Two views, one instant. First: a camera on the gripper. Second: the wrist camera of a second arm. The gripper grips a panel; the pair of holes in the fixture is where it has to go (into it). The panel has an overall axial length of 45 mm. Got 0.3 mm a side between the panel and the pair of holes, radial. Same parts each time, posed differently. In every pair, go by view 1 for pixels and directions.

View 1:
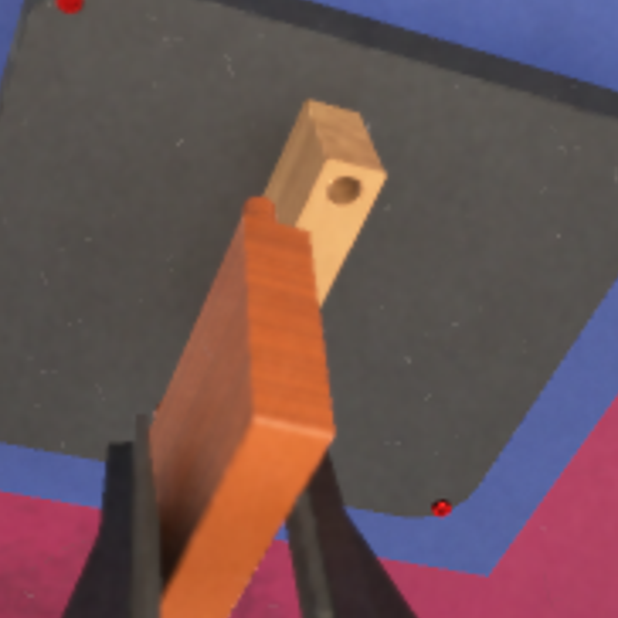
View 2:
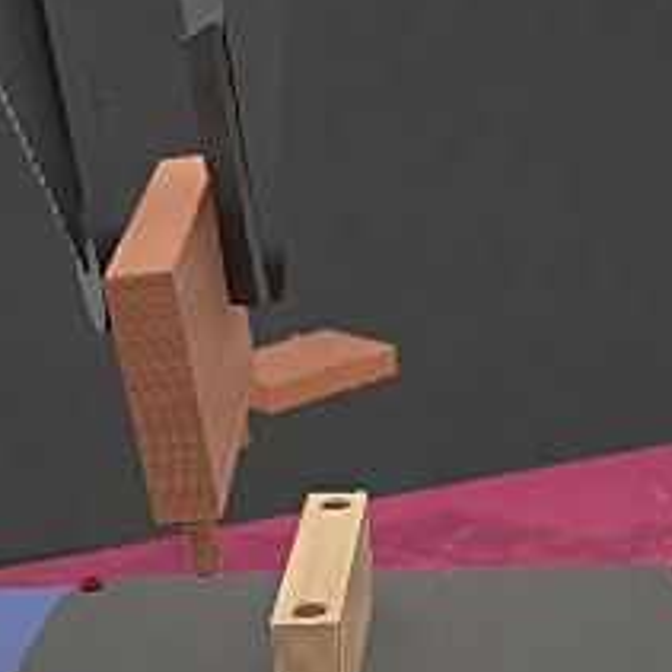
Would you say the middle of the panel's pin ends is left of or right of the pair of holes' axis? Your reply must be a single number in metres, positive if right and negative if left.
-0.0125
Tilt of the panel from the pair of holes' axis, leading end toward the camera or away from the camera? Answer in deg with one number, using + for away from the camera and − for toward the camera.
-3
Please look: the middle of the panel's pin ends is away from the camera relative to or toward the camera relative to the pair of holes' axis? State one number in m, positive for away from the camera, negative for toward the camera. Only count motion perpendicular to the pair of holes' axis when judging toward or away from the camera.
-0.0074
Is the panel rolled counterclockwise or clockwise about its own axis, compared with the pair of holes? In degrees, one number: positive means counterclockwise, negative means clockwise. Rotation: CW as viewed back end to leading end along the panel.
2
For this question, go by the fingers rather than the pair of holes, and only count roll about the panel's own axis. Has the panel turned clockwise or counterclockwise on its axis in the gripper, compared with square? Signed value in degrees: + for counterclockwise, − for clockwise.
-22

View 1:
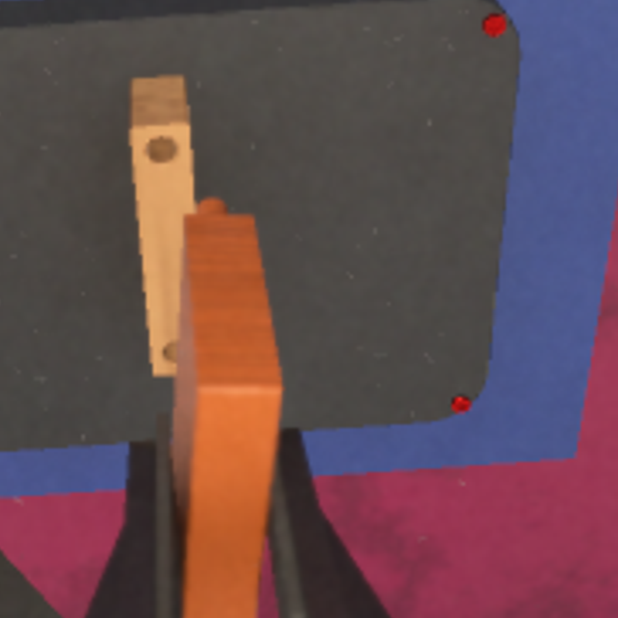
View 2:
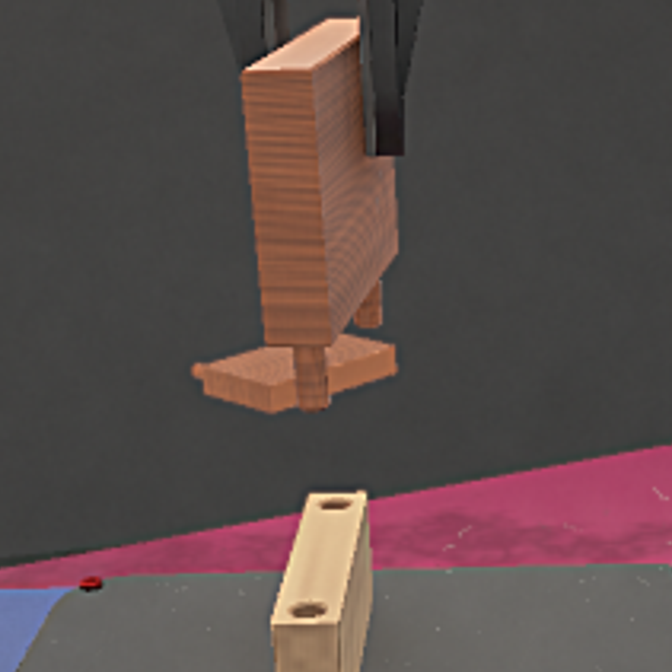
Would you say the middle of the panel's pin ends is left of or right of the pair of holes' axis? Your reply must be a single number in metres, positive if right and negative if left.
0.0046
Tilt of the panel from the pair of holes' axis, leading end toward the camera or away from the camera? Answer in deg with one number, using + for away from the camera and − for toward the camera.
0
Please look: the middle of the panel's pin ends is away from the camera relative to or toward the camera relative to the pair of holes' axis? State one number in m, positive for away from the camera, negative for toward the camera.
-0.0057
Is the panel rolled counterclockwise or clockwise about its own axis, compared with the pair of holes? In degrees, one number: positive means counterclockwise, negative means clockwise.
-6
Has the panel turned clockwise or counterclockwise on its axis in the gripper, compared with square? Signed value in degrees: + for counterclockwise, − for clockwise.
-7

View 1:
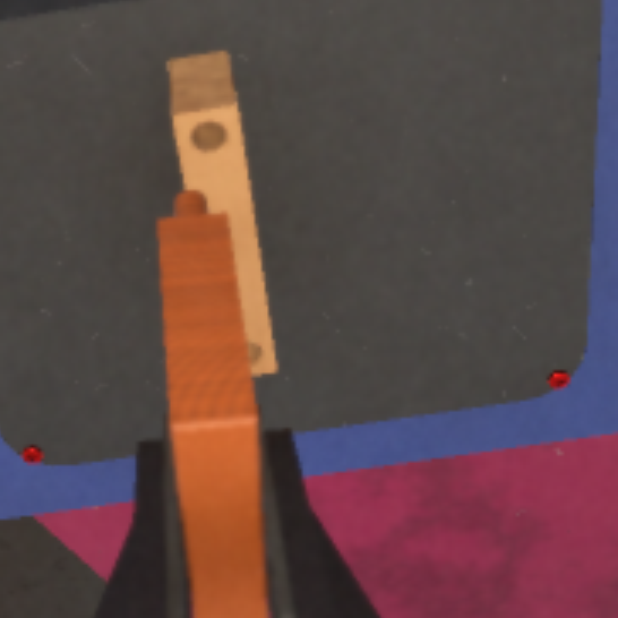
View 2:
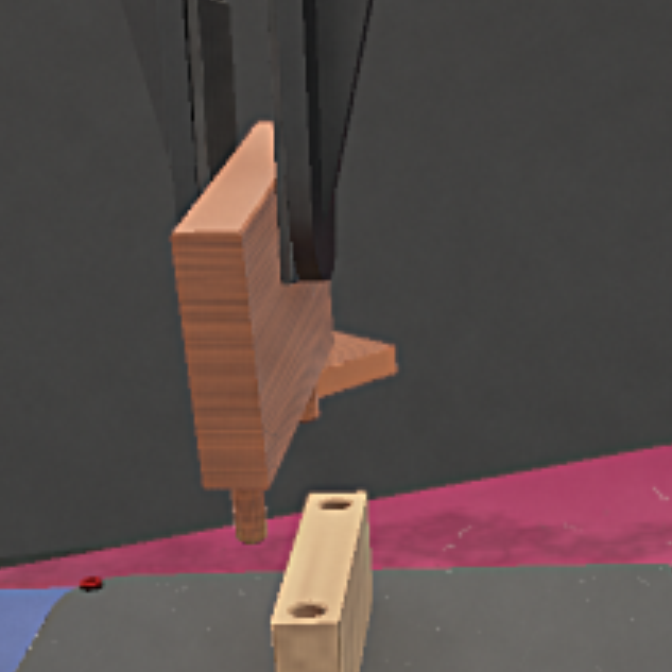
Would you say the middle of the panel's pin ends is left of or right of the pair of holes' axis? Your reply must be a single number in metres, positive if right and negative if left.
-0.0052
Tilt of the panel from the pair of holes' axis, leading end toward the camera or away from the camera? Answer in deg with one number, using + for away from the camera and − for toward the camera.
-5
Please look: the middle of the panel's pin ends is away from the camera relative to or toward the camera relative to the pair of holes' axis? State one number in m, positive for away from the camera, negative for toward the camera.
0.0007
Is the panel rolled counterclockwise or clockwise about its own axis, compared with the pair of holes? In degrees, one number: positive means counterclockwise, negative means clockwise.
-4
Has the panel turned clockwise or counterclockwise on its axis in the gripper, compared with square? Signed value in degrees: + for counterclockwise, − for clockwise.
0
